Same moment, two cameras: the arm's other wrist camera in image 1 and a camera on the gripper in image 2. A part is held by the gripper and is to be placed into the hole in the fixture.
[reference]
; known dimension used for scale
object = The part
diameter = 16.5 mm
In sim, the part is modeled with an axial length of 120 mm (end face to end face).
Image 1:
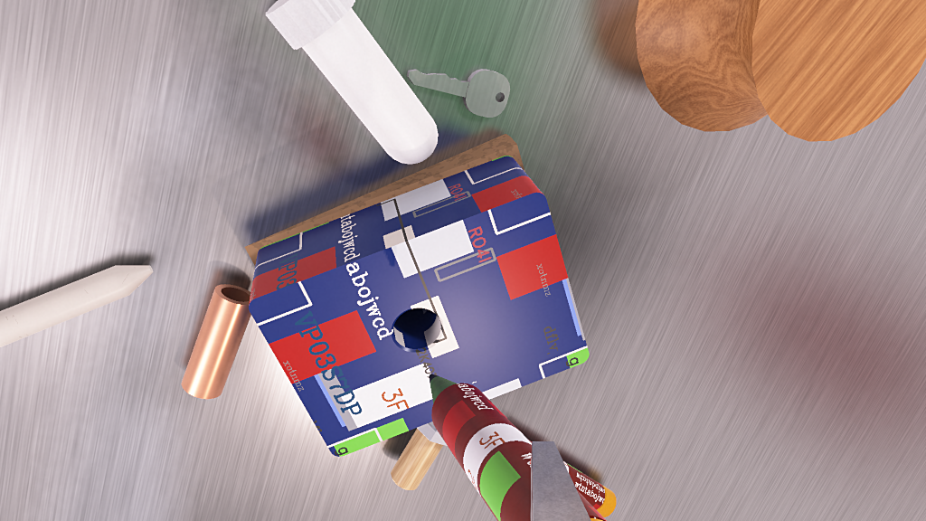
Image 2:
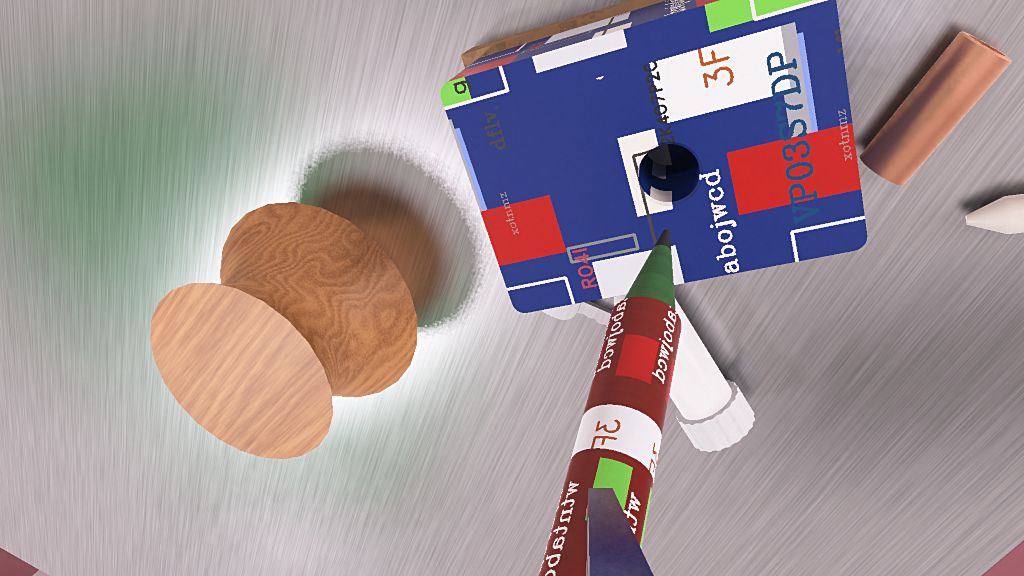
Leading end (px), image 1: [431, 376]
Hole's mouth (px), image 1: [417, 330]
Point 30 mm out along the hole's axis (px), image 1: [429, 377]
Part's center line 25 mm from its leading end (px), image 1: [451, 401]
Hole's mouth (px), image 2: [668, 174]
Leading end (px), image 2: [666, 231]
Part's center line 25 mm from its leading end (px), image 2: [651, 297]
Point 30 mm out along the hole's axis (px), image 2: [667, 209]
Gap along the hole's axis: 35.0 mm
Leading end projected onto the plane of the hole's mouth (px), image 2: [667, 188]
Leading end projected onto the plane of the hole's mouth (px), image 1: [417, 320]
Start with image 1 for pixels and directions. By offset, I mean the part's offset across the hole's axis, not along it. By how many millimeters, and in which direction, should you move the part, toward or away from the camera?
4.2 mm away from the camera
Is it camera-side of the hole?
Yes.
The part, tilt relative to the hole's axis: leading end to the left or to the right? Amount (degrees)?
9° left
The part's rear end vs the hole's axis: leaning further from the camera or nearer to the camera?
Nearer
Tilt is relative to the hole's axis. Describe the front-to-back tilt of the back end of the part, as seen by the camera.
Leaning toward the camera
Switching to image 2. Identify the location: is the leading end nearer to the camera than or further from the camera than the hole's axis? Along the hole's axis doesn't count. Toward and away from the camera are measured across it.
Further
